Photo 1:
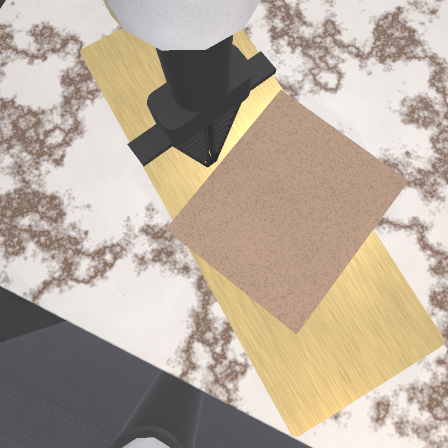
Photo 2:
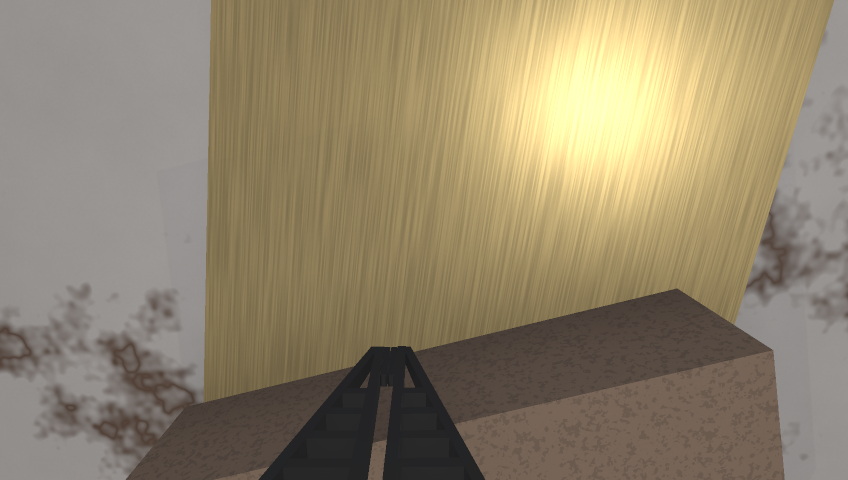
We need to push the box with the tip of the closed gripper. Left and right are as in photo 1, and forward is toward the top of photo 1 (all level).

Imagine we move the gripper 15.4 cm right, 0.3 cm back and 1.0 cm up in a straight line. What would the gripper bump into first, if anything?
The box
